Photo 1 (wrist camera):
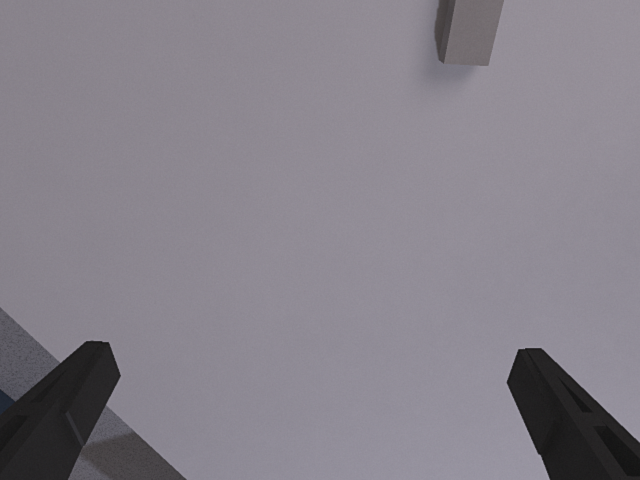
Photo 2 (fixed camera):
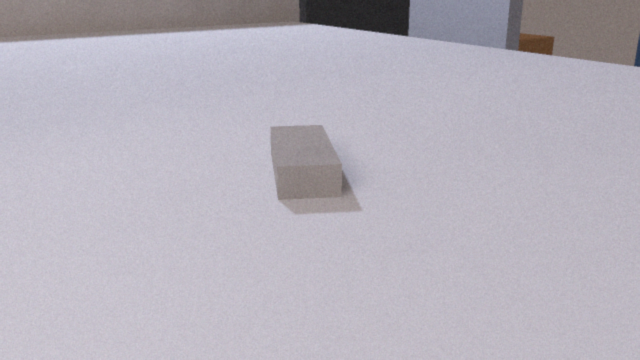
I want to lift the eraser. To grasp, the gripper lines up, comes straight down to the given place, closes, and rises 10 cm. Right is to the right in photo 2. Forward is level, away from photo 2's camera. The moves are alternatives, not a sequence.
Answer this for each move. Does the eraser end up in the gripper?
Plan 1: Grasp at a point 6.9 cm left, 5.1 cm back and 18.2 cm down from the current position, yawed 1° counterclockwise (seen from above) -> Yes.
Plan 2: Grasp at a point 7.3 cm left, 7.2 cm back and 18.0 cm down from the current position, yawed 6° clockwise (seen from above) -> Yes.
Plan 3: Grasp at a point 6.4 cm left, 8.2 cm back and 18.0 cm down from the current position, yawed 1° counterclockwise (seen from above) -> Yes.
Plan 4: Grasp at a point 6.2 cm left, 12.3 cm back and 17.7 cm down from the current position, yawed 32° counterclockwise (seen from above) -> No.
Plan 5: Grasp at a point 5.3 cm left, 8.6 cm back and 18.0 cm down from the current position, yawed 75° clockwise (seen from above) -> No.
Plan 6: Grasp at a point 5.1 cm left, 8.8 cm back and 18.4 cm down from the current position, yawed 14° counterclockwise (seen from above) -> Yes.
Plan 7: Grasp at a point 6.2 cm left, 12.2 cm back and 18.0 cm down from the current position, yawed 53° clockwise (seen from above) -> No.
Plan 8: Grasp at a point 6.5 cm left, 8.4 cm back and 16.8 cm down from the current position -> No.
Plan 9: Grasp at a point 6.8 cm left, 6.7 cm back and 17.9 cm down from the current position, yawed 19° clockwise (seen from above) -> Yes.
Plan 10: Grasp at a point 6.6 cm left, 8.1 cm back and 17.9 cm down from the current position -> Yes.
